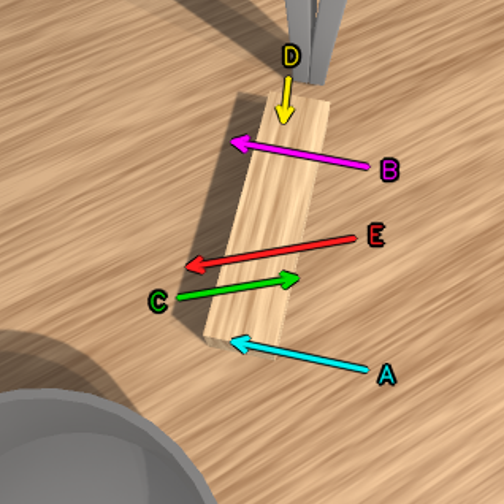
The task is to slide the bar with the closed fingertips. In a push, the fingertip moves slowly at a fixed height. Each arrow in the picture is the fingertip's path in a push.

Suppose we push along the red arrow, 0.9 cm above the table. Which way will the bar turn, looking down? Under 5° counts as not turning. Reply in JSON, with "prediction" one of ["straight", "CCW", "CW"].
{"prediction": "CW"}
